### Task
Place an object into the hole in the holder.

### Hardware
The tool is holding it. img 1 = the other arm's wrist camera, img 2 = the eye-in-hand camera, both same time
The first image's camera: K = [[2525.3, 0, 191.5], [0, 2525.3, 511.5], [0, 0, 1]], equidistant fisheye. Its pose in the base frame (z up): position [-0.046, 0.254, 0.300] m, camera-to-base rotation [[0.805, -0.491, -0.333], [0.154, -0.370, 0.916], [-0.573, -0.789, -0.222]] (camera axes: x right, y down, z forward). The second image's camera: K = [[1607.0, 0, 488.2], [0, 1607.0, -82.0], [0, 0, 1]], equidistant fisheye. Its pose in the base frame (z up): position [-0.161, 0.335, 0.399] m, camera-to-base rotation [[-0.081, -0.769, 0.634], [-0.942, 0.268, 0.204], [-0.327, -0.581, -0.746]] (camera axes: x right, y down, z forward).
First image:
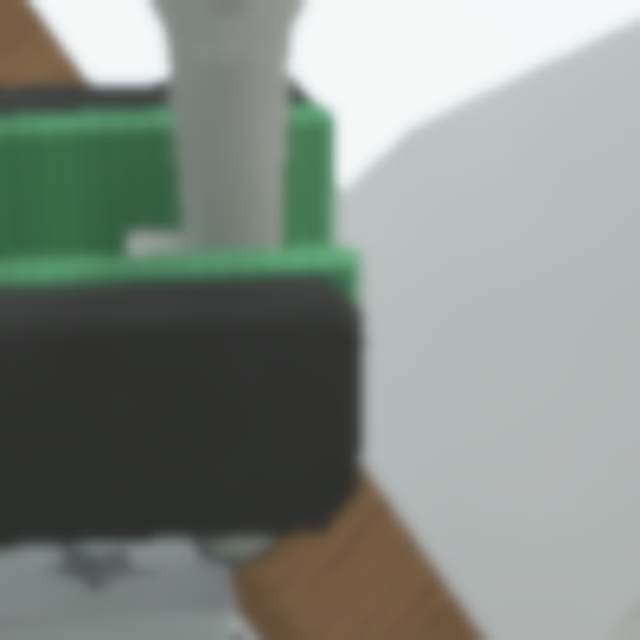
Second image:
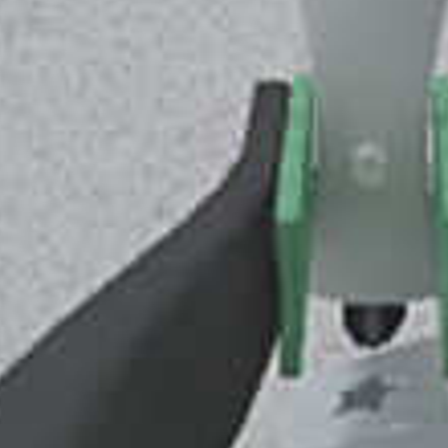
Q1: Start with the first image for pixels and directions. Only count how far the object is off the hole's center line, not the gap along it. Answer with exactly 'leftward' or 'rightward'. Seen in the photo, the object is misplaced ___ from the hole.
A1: rightward
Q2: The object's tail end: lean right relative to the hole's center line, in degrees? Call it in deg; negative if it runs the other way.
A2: -2
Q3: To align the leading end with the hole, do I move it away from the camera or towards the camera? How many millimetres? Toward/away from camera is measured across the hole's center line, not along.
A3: Away, 0.5 mm
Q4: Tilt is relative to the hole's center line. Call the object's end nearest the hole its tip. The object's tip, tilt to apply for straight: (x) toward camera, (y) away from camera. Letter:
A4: x
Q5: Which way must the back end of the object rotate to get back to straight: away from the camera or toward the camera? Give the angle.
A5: Away from the camera, 20°
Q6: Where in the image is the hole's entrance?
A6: (95, 562)
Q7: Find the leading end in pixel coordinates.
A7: (236, 553)
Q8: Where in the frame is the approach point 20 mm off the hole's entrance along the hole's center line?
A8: (92, 234)
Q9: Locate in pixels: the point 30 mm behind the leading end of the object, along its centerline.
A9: (229, 122)
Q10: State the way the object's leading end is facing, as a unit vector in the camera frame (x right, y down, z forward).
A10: [0.02, 0.74, 0.67]
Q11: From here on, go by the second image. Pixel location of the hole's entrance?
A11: (366, 393)
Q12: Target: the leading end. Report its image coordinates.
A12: (371, 343)
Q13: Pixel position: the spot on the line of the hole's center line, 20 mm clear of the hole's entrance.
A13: (290, 211)
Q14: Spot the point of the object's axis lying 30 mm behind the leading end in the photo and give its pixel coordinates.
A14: (372, 58)
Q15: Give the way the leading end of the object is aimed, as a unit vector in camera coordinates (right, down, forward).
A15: [-0.03, 0.96, 0.27]
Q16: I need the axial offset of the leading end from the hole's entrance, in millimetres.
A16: 0.8 mm
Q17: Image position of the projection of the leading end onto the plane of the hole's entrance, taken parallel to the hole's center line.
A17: (374, 349)
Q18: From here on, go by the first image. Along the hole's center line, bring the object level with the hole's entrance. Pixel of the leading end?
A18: (235, 565)
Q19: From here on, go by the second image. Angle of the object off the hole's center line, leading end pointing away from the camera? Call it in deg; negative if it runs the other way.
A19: 6
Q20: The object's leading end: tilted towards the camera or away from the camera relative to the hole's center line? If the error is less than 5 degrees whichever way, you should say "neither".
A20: Away
